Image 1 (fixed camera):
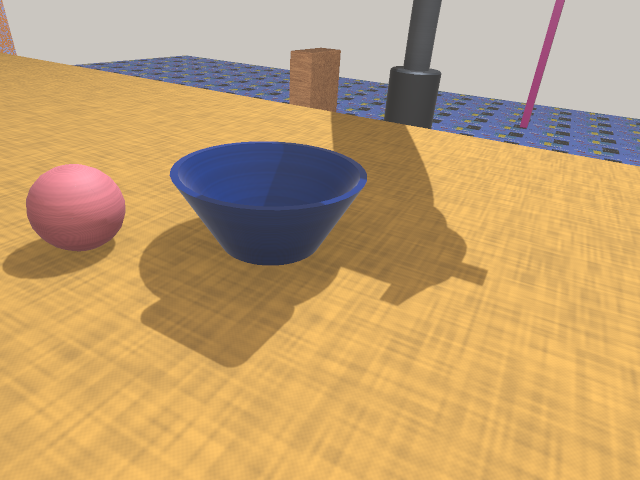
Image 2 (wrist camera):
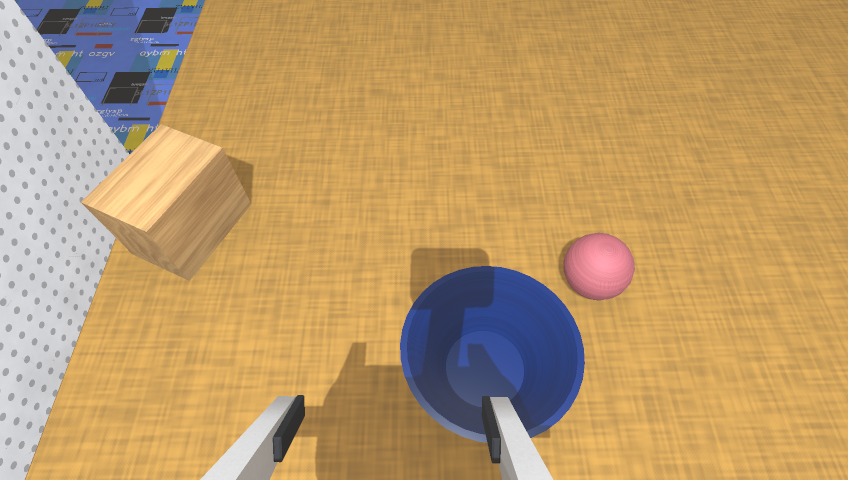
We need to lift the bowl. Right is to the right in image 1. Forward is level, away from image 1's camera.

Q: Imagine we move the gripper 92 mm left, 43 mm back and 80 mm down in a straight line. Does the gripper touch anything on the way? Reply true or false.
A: false
